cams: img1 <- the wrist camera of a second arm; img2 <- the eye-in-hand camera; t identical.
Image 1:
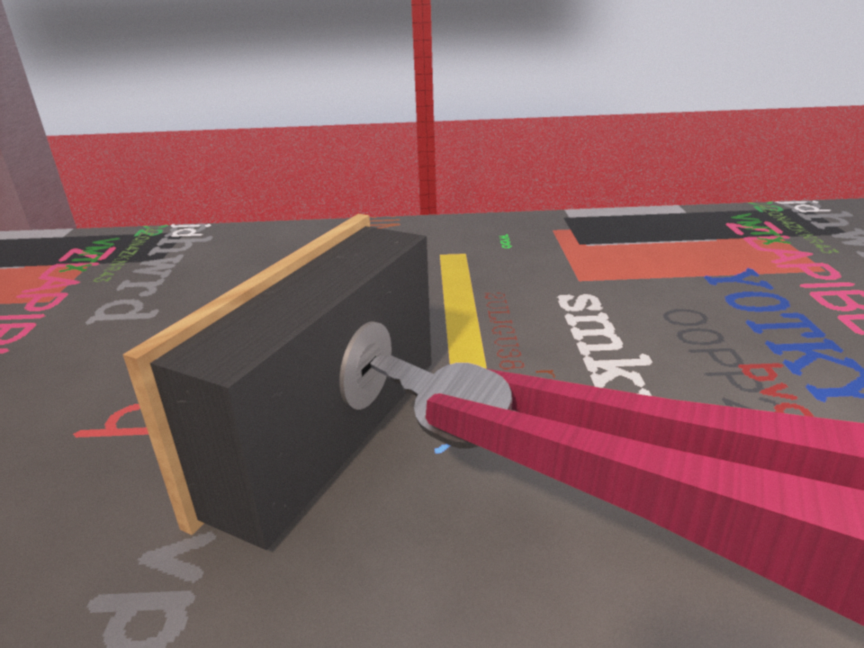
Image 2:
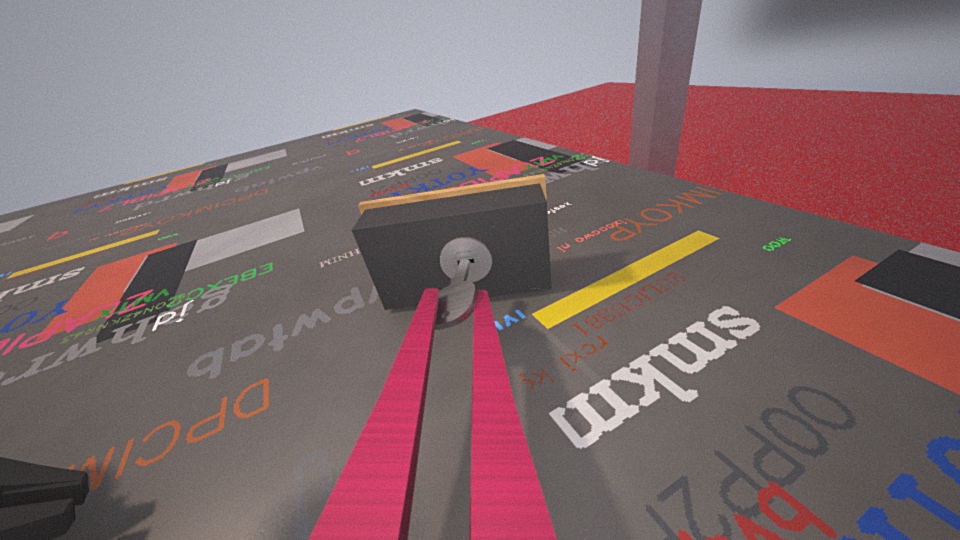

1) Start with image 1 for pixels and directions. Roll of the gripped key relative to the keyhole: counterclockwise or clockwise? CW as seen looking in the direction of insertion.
counterclockwise

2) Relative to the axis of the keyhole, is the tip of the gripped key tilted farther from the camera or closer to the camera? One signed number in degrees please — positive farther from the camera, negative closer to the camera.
+4

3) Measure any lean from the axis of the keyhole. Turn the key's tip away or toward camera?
toward

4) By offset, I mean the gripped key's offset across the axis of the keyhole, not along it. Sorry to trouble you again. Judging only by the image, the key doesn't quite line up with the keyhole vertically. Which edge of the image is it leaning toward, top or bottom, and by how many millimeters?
Top, 1 mm

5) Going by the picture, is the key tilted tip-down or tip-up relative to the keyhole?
tip-up

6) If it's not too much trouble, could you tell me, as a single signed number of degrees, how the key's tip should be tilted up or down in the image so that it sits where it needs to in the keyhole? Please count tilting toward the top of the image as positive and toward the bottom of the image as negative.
-8°

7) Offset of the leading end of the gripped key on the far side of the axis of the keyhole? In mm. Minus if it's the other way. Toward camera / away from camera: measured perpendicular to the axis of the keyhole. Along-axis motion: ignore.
-2

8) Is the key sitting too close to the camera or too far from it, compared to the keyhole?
Too close

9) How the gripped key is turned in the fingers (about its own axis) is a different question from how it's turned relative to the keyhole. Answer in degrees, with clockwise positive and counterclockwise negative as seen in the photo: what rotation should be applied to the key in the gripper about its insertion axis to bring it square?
+31°

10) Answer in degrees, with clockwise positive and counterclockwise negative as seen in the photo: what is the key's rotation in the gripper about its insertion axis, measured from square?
-31°
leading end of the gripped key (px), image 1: (373, 362)
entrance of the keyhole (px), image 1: (369, 366)
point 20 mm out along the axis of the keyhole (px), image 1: (426, 381)
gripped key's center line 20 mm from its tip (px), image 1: (427, 387)
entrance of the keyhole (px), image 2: (465, 261)
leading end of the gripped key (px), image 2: (463, 260)
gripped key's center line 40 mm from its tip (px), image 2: (447, 316)
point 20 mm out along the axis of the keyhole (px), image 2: (464, 284)
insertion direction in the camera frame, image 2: [0.00, -0.58, 0.81]
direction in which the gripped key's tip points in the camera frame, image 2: [0.13, -0.65, 0.75]
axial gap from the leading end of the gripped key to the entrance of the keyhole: 2 mm
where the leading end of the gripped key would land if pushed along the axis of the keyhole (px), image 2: (464, 258)
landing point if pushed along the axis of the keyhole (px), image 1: (367, 361)
